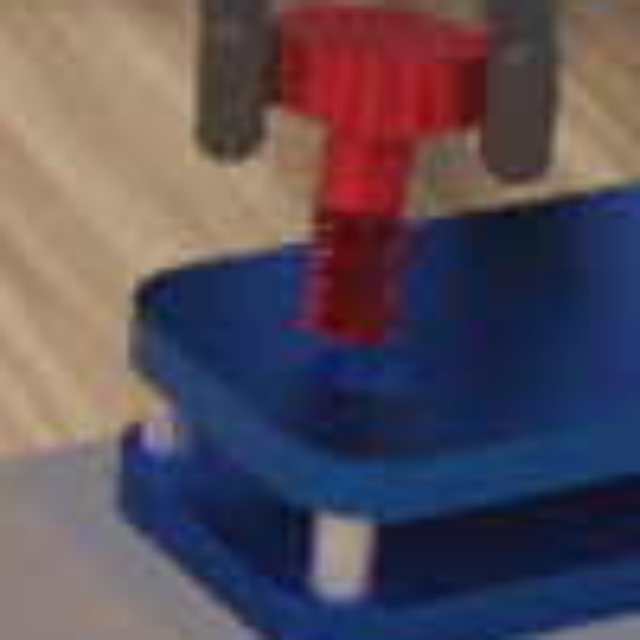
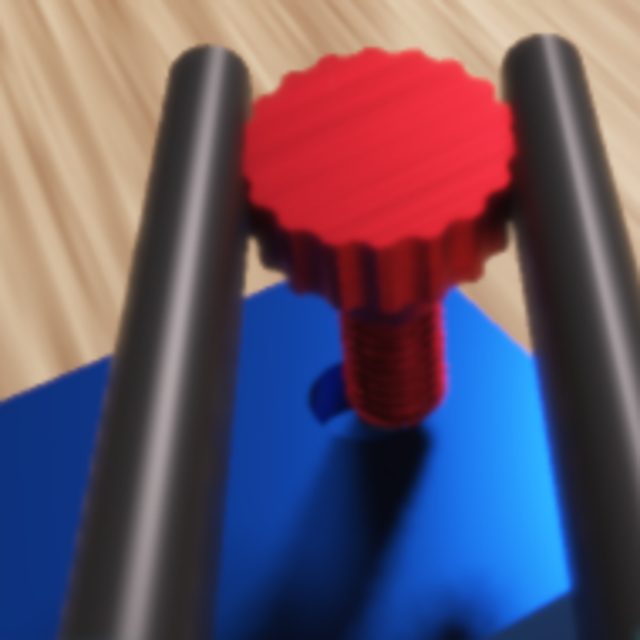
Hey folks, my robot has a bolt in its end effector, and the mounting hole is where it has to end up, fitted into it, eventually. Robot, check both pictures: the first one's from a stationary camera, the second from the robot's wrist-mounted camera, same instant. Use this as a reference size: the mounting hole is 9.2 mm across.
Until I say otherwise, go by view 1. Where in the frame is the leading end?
(343, 331)
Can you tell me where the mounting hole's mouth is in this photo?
(368, 367)
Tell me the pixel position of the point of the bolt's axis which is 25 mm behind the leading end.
(378, 48)
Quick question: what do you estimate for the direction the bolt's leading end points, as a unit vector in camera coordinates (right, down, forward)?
[-0.10, 0.96, 0.24]
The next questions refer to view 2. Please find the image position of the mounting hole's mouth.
(366, 396)
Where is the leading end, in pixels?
(396, 387)
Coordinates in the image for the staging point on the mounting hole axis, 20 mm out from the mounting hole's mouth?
(358, 186)
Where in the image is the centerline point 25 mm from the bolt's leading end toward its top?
(377, 153)
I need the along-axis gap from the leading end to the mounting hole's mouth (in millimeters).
2 mm
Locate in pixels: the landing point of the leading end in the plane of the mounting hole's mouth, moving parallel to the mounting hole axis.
(397, 411)
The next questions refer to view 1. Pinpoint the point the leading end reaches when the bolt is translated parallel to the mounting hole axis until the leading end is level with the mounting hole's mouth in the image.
(340, 356)
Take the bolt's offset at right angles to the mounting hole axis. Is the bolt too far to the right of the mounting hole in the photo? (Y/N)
N
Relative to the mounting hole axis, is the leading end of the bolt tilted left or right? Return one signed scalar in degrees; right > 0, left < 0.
-1
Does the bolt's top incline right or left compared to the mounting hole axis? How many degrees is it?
right, 1°
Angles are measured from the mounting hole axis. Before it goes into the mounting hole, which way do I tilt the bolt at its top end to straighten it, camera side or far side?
Camera side
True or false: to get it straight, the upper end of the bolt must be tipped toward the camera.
True
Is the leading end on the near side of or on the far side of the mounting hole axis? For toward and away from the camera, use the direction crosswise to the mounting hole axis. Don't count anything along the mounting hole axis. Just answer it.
far side
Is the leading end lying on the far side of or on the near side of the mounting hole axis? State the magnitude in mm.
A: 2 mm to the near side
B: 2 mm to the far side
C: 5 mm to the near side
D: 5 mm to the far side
B
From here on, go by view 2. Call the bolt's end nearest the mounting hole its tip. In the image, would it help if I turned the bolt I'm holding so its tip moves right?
No
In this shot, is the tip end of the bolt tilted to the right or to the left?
It's tilted to the right.
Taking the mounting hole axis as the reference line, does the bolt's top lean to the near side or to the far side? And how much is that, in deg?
near side, 10°
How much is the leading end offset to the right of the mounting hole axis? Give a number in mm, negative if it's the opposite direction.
2
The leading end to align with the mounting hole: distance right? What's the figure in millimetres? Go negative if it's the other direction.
-2
